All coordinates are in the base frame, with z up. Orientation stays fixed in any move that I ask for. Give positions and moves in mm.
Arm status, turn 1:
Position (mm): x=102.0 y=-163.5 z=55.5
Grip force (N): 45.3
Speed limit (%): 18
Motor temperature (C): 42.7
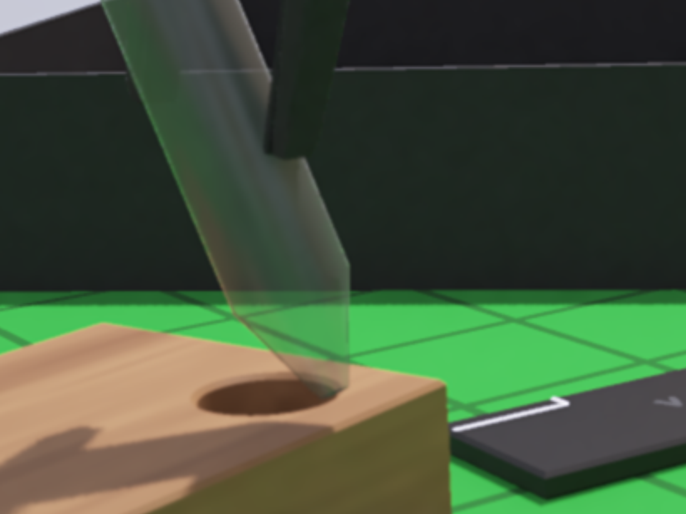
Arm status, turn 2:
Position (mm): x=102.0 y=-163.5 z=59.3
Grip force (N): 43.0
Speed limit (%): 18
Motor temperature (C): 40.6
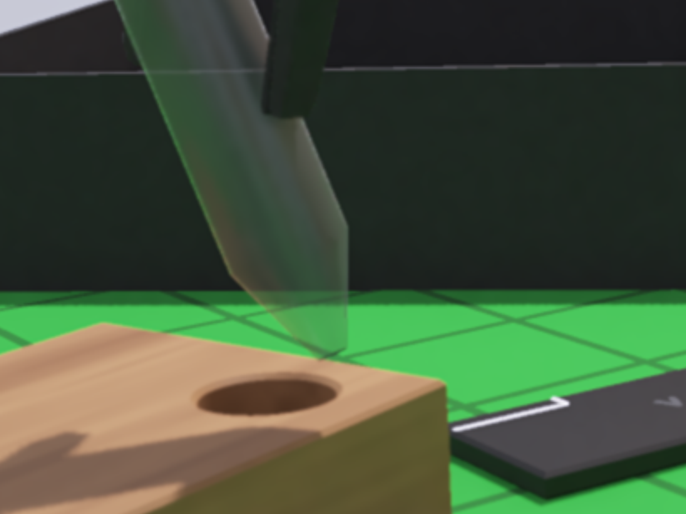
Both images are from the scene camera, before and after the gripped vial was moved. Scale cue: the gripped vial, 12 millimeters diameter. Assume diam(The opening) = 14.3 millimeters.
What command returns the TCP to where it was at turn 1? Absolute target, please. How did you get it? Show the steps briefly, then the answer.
Now at x=102.0 y=-163.5 z=59.3
Move by x=0.0 y=0.0 z=-3.8
x: 102.0 + 0.0 = 102.0
y: -163.5 + 0.0 = -163.5
z: 59.3 - 3.8 = 55.5
Final answer: x=102.0 y=-163.5 z=55.5
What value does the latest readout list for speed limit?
18%
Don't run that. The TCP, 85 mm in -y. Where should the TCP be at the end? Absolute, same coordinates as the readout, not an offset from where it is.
x=102.0 y=-248.5 z=59.3
